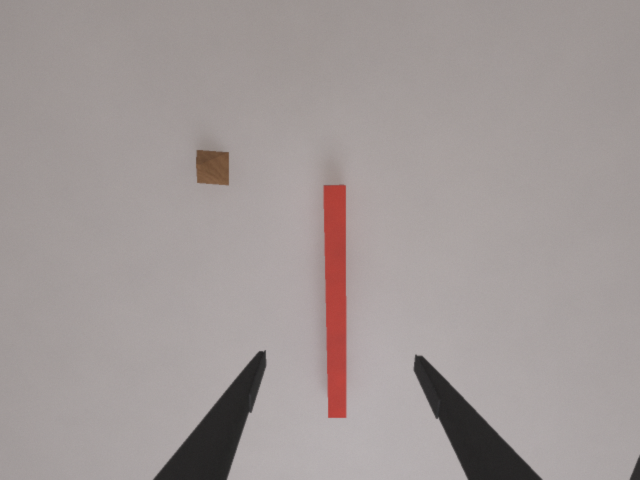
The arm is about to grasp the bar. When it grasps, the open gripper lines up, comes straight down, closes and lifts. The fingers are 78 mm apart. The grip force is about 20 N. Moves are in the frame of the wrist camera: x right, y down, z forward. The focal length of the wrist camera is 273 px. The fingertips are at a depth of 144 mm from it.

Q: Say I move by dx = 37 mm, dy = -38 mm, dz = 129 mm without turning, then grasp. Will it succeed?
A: No

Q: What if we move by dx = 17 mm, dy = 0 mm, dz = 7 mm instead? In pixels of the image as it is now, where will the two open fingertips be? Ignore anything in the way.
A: [299, 352] and [440, 356]

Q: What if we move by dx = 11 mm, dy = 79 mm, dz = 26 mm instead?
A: [291, 466] and [416, 470]

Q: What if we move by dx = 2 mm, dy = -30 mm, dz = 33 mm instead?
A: [279, 290] and [398, 293]

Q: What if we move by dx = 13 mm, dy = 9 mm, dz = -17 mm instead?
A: [286, 391] and [454, 396]

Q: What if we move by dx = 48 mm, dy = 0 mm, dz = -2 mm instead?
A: [357, 359] and [508, 364]

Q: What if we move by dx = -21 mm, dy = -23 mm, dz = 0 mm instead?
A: [227, 313] and [375, 317]

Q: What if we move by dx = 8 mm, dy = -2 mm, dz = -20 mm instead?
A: [274, 371] and [446, 376]
